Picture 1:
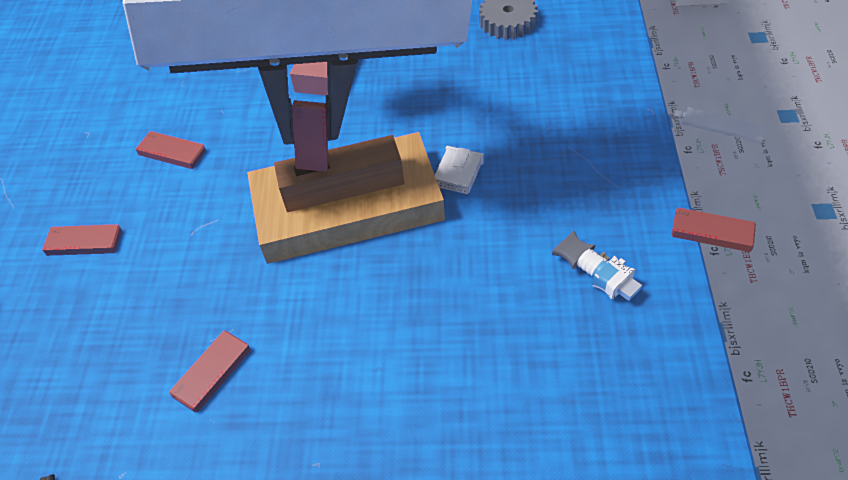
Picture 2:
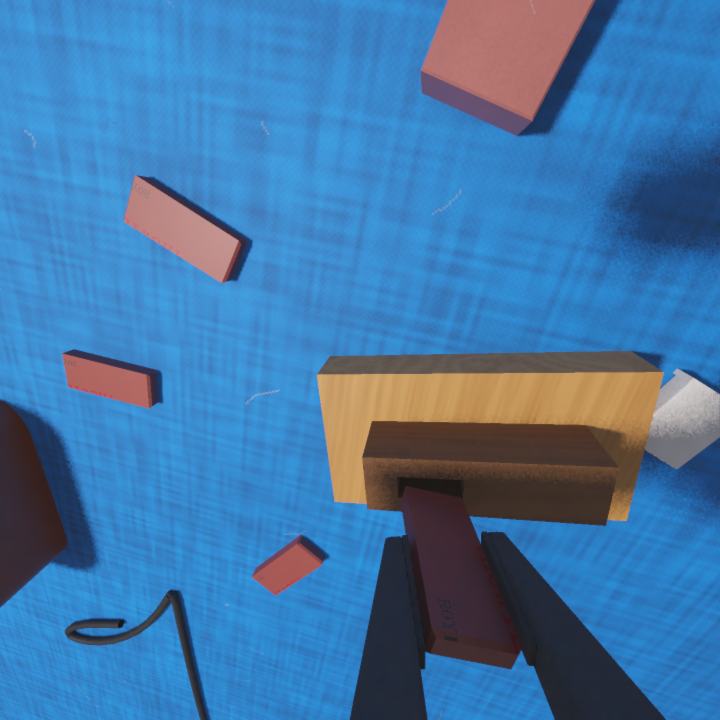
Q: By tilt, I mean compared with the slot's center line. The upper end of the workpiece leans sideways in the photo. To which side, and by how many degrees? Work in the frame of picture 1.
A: Right, 10°
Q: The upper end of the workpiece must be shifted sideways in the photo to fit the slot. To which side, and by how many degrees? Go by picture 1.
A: Left, 10°
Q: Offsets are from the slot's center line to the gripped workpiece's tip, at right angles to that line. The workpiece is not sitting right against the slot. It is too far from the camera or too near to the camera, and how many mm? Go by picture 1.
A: Too near to the camera, by 2.1 mm.
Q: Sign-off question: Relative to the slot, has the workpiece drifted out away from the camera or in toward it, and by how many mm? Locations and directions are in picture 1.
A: In toward the camera, 2.1 mm
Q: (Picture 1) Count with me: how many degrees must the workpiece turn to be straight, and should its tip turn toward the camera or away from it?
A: 5 degrees, away from the camera.
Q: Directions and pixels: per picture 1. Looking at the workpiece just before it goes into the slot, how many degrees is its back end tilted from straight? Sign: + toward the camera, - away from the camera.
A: -5°
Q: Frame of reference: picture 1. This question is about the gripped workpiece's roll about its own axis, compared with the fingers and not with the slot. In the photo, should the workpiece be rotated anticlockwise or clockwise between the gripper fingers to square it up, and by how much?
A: It should be rotated 18° anticlockwise between the fingers.
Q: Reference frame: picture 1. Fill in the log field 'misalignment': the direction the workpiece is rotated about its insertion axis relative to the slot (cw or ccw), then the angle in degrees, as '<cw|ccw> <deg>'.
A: cw 18
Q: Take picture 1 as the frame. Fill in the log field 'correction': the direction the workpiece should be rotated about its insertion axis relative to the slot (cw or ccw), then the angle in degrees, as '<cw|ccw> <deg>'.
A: ccw 18
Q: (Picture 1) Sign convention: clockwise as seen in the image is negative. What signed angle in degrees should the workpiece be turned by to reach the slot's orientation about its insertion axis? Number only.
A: 18
